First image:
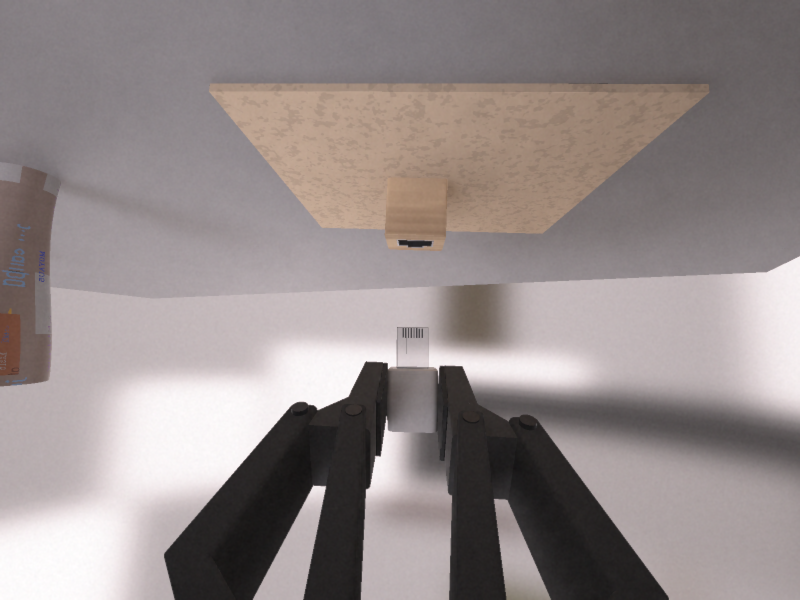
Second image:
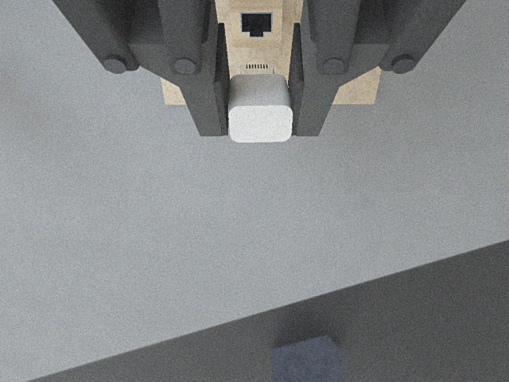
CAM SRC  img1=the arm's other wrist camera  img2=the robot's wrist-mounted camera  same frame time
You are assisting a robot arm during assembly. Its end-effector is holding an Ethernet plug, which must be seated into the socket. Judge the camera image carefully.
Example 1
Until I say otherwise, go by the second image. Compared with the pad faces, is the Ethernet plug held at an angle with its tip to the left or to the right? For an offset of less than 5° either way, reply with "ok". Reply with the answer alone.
ok
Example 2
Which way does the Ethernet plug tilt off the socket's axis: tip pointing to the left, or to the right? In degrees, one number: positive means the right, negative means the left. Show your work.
Tip at x=256, y=73
30 mm back along its center line: x=259, y=113
If it were straight, that would be at x=256, y=113
The difference has a component of 3.8 px to the right
At about 3.41 px/mm, that's 3.8 / 3.41 = 1.1 mm
Its tail end leans asin(1.1 / 30) = 2° that way, so its tip points to the left
So: -2
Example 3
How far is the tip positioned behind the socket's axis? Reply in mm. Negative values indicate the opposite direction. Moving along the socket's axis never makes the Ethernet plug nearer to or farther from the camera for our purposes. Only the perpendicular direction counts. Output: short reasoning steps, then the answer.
The second image: tip at x=256, y=73, socket at x=256, y=22
The first image: tip at x=412, y=327, socket at x=415, y=243
Let g be the gap along the axis, d the offset away from the second image's camera, and s the offset to the right in the second image
s ≈ 0.4 mm
In the second image it looks 16.6 mm out along the axis: 0.26 g + 0.96 d = 16.6
In the first image it looks 31.4 mm out along the axis: 0.96 g + 0.28 d = 31.4
Solving: g = 30.0 mm, d = 9.2 mm
So: 9.2
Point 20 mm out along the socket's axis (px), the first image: x=413, y=297
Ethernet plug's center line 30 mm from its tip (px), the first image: x=412, y=409
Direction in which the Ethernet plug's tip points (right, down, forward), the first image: [0.01, -0.99, 0.14]
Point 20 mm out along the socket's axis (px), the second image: x=256, y=38
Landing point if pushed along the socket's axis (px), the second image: x=257, y=45
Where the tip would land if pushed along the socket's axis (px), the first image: x=415, y=249
